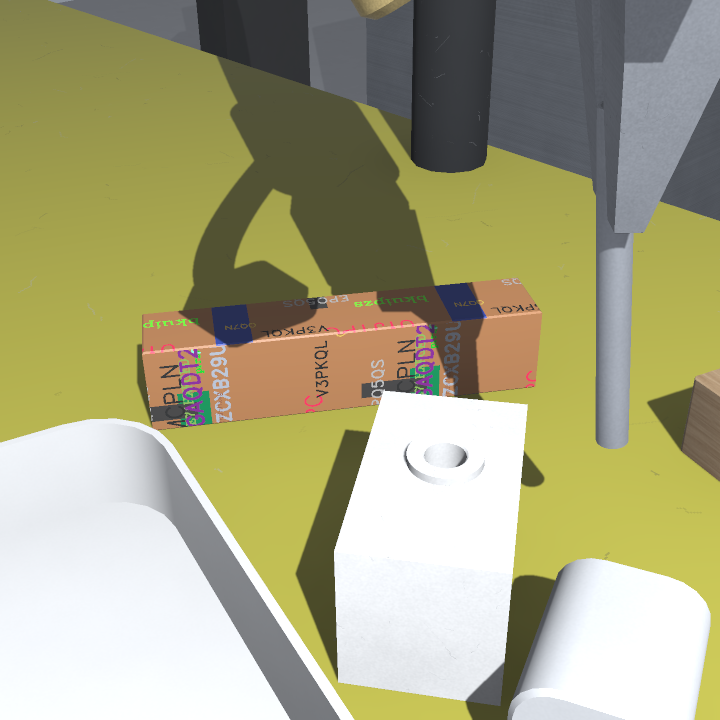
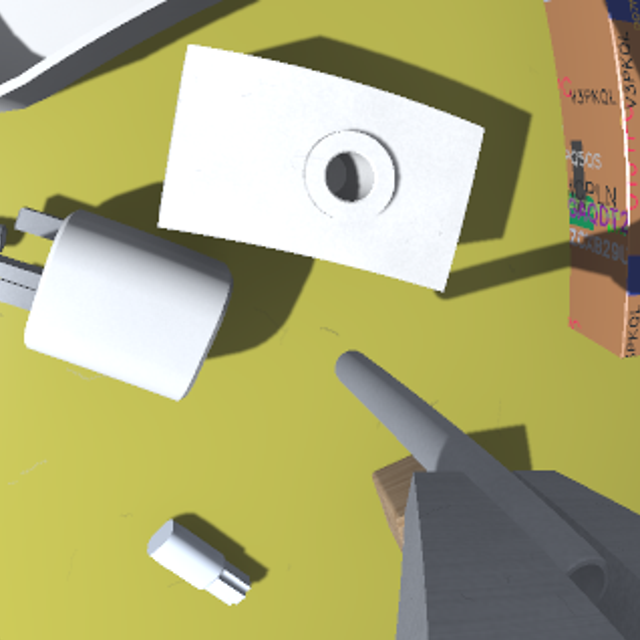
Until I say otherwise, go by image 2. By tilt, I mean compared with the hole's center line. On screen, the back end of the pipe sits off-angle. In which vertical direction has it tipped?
Up

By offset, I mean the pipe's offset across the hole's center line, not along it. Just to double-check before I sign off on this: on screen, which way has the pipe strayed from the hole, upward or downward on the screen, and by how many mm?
Downward, 43.6 mm

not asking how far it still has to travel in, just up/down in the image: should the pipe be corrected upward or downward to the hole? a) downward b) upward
b

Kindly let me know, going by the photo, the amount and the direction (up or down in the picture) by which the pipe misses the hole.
Down, 43.6 mm

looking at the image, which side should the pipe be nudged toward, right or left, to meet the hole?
left

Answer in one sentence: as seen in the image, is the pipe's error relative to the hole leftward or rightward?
Its error is rightward.
